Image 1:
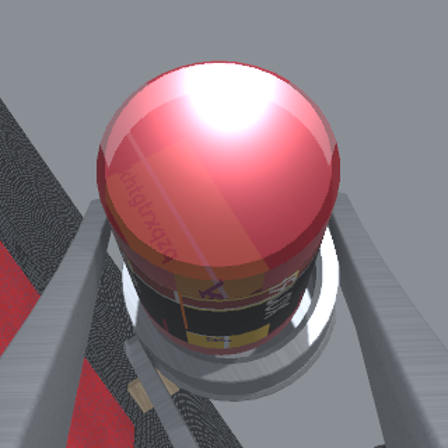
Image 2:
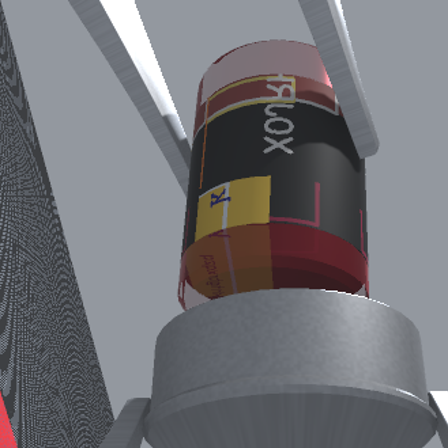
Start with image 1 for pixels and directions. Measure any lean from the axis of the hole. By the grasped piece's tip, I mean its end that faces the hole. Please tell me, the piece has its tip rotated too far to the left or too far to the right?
Too far to the left.
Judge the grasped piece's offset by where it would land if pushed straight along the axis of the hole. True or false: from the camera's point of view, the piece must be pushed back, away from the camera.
True
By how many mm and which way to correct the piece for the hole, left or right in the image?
2.6 mm right
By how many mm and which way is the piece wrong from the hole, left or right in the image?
2.6 mm left
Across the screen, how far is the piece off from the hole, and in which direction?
2.6 mm to the left
